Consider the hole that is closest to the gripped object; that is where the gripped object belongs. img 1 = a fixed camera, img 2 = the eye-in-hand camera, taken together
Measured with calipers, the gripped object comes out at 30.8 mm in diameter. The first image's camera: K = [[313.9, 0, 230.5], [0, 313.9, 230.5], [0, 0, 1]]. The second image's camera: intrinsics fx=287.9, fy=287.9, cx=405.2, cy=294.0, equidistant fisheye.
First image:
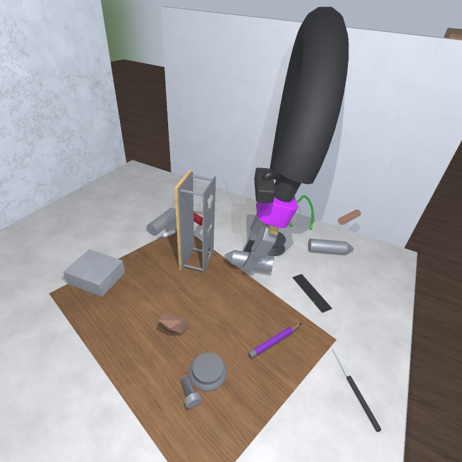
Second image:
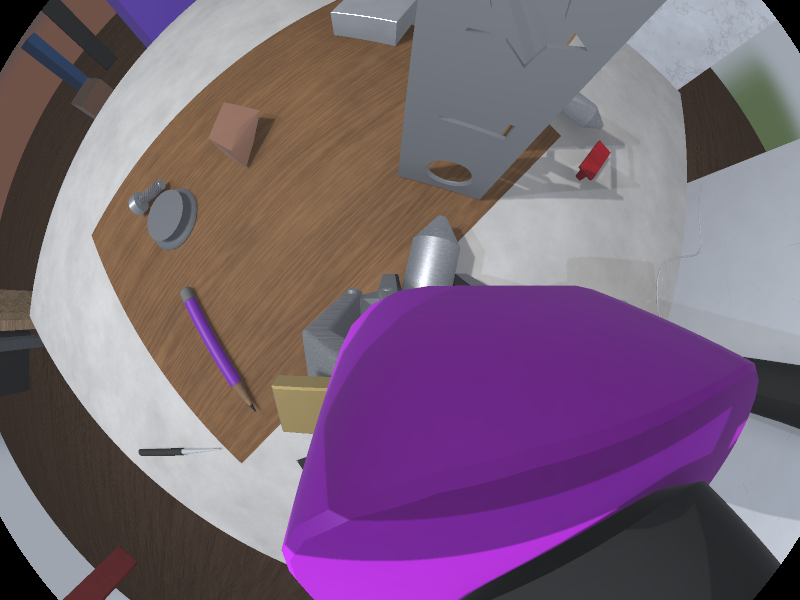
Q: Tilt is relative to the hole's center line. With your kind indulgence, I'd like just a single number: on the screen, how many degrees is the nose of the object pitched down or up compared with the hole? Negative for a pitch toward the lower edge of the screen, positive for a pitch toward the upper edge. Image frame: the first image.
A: -2.5°

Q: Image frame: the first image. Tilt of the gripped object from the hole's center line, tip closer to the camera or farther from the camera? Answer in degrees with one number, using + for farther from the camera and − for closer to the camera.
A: -0.1

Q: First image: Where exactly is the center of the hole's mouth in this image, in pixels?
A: [209, 253]

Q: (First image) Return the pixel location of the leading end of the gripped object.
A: [224, 255]

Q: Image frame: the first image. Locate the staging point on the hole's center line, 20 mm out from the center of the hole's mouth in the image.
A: [218, 255]

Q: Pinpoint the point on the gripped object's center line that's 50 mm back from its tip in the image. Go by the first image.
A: [248, 259]

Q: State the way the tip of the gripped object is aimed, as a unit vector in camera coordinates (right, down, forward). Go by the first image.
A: [-0.97, -0.17, 0.16]

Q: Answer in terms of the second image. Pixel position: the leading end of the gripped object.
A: [442, 217]

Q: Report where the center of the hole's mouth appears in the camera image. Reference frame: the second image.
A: [449, 174]

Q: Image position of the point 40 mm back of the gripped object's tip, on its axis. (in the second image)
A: [429, 276]

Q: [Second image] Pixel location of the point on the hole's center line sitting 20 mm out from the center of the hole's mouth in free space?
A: [443, 199]

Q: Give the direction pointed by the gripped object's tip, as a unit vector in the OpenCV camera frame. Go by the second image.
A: [0.22, -0.97, 0.07]

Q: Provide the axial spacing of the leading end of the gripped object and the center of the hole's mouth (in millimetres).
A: 34.0 mm

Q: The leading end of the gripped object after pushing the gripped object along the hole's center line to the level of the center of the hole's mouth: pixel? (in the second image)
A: [453, 173]

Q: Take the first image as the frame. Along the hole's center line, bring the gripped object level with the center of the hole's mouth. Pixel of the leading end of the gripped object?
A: [209, 251]

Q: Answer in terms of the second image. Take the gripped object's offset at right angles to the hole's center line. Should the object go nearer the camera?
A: No

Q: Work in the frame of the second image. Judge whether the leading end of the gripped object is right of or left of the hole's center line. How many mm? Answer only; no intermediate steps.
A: right, 2.2 mm

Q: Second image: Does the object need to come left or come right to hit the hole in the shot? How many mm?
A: Left, 2.2 mm
